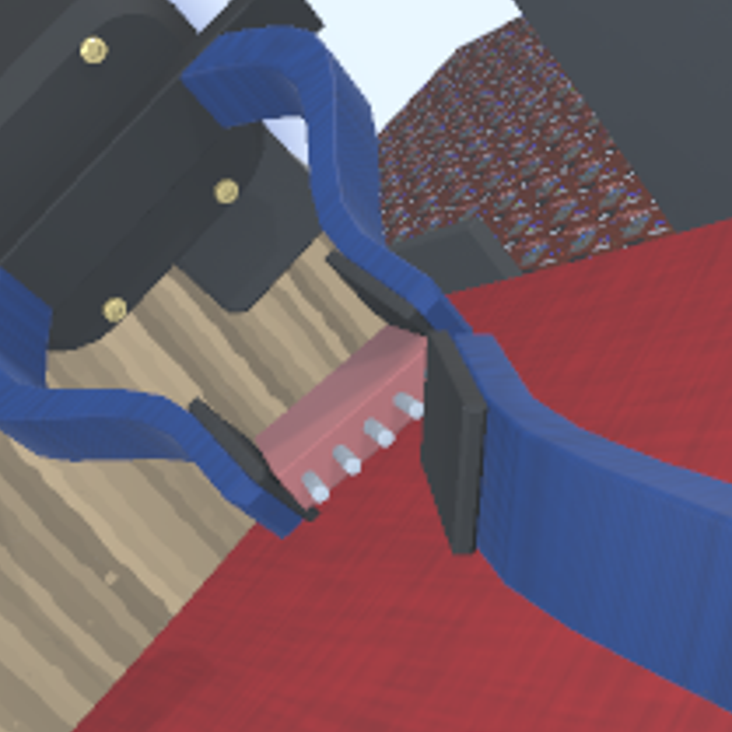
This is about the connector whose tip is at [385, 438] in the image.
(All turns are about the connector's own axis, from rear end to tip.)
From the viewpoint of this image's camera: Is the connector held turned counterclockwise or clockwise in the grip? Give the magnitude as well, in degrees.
Clockwise, 6.9°
